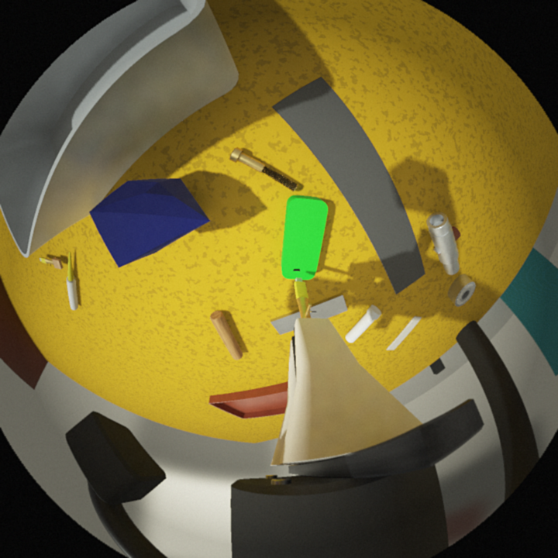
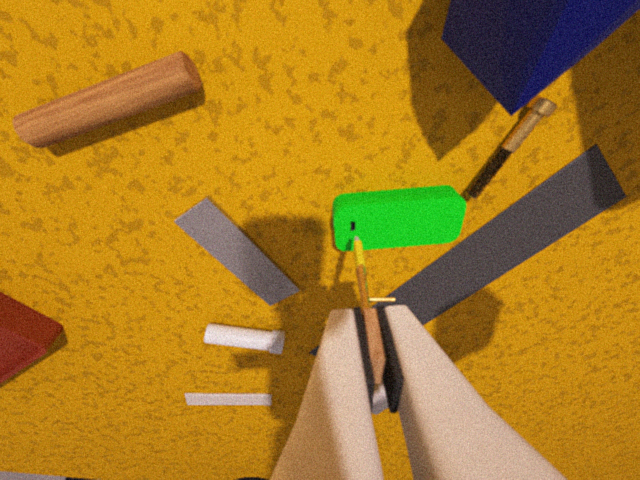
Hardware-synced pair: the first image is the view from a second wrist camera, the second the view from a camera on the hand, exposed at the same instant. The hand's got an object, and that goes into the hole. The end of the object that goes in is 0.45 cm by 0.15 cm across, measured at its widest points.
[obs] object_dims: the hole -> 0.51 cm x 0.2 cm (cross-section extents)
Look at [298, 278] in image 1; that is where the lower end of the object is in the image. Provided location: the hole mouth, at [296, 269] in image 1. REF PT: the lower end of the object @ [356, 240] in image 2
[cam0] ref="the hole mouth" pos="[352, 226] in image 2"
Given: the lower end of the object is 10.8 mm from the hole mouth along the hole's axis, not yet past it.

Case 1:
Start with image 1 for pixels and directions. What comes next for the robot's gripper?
Swing the object's tail end 3° closer to the camera, pivoting on its tip. Twist it 4° counterclockwise, as seen from its tail end. Then guide it straight in.
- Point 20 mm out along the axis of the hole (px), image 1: [300, 287]
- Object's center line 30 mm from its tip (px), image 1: [304, 312]
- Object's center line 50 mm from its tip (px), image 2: [371, 341]
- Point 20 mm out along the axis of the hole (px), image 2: [359, 253]
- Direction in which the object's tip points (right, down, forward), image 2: [0.01, -0.58, 0.81]
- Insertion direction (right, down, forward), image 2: [-0.04, -0.58, 0.81]
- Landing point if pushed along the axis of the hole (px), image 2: [352, 226]
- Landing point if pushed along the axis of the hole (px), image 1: [296, 269]
